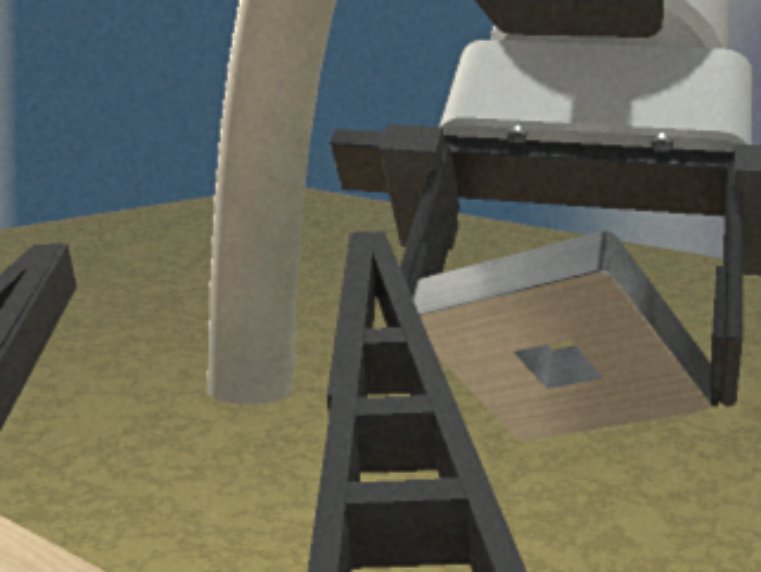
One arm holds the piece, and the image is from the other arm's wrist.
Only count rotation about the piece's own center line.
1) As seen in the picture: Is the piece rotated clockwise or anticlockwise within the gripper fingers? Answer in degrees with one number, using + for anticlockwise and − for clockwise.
26.7
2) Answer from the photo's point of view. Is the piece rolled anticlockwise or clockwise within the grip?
Anticlockwise
